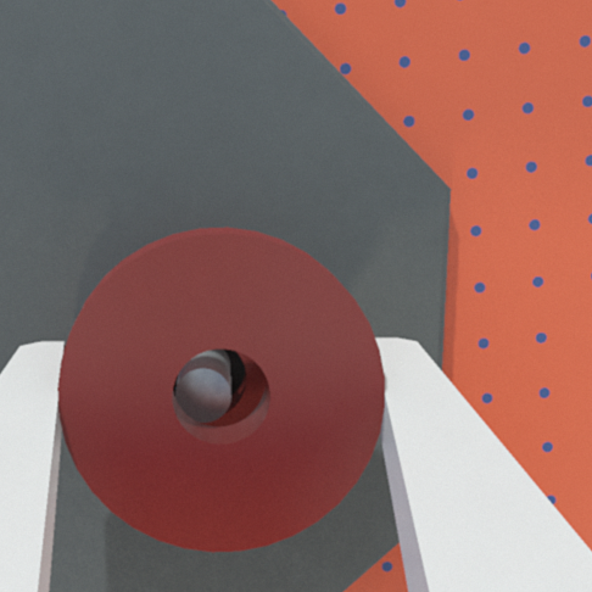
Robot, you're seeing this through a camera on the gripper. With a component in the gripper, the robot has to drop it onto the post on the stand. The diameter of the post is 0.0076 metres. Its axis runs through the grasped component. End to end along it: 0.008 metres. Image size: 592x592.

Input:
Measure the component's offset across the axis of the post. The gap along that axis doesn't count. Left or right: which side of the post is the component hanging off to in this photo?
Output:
right
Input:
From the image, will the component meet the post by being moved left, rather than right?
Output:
Yes
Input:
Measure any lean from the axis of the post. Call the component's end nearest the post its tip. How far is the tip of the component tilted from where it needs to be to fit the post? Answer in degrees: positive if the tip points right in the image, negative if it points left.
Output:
-3°
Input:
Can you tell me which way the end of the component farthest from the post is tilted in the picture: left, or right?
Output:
Right
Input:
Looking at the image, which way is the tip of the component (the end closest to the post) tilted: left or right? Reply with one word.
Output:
left
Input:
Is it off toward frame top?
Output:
Yes
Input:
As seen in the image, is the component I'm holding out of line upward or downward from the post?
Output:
upward
